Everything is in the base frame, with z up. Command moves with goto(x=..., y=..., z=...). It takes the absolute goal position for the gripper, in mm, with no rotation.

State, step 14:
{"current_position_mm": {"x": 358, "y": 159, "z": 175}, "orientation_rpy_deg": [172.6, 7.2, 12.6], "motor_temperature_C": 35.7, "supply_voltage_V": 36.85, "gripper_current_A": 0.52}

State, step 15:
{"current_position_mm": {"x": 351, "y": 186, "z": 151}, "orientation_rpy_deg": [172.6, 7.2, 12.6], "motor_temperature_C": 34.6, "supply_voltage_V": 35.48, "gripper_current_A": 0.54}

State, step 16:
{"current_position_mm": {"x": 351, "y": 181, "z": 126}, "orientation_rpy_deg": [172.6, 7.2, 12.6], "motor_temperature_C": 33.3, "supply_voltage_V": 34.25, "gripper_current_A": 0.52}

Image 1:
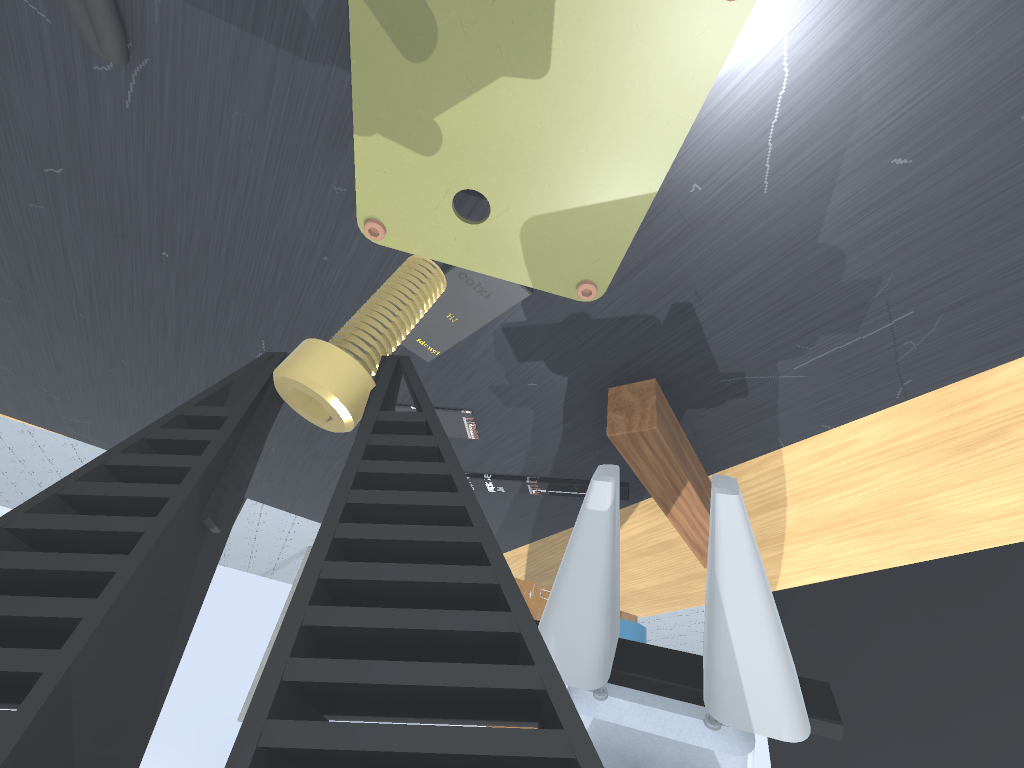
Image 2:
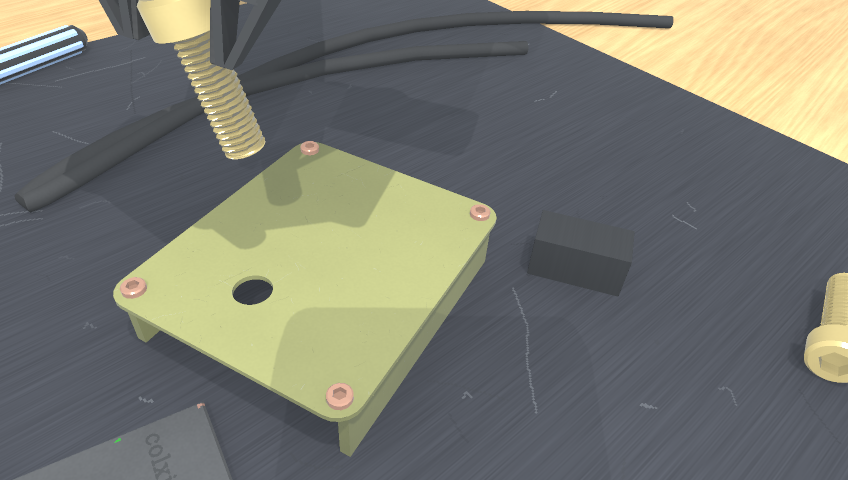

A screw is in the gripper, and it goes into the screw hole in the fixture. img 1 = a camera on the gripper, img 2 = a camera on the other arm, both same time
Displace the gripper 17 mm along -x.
goto(x=334, y=181, z=126)
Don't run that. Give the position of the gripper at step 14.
{"x": 358, "y": 159, "z": 175}
